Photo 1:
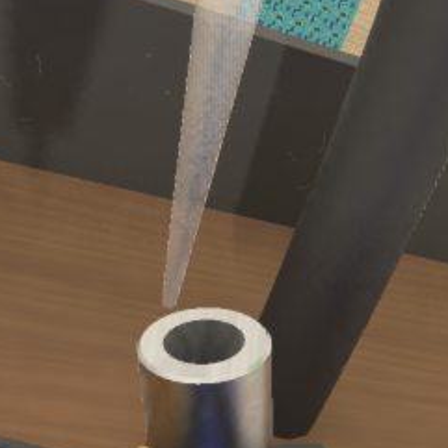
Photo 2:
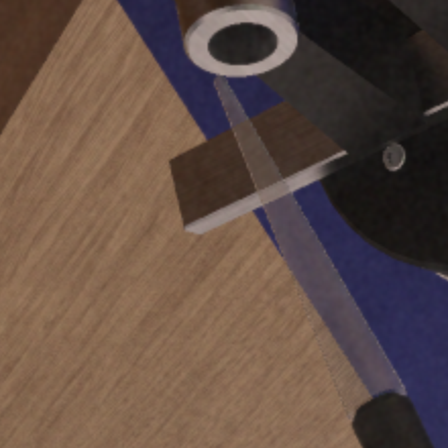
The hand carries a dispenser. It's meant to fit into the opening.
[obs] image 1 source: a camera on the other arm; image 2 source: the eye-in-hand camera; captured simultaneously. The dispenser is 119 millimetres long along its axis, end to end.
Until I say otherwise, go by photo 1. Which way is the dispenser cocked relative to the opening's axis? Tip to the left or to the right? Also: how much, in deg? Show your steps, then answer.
Tip at (168, 303)
20 mm back along its center line: (207, 106)
If it were straight, that would be at (150, 97)
The difference has a component of 56.5 px to the right
At about 11.76 px/mm, that's 56.5 / 11.76 = 4.8 mm
Its rear end leans asin(4.8 / 20) = 14° that way, so its tip points to the left
=> Left, 14 degrees
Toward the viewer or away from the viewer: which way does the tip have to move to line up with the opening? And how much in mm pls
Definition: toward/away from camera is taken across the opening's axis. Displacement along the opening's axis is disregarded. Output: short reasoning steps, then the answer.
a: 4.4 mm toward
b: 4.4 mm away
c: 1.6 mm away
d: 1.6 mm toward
Photo 1: tip at (168, 303), opening at (203, 341)
Photo 2: tip at (219, 79), opening at (243, 44)
Let g be the gap along the axis, d the offset away from photo 1's camera, and s the offset to the right in photo 1
s ≈ -3.3 mm
In photo 1 it looks 3.9 mm out along the axis: 0.84 g + 0.54 d + 0.01 s = 3.9
In photo 2 it looks 3.3 mm out along the axis: 0.84 g - 0.45 d - 0.3 s = 3.3
Solving: g = 3.6 mm, d = 1.6 mm
=> d
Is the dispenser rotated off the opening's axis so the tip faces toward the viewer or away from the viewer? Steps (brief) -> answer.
If it were straight, the dispenser would be seen about 60° from end-on
It's seen about 57° from end-on
Its rear end leans 60 - 57 = 3° toward the viewer, so its tip points away from the viewer
=> Away
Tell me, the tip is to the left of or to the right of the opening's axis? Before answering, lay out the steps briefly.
Tip at (168, 303), opening at (203, 341)
Gap along the axis ≈ 3.6 mm
Pushed straight in, it lands at (171, 334)
Its miss has a component of 31.9 px to the left
Scale that way ≈ 9.8 px/mm
Offset = 31.9 / 9.8 = 3.3 mm
=> Left
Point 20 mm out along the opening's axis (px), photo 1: (191, 144)
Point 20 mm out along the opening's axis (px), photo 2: (274, 201)
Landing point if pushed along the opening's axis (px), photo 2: (213, 51)
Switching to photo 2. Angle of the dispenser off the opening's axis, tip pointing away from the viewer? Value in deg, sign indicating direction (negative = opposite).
5
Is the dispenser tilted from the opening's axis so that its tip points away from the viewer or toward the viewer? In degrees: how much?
Away, 5 degrees
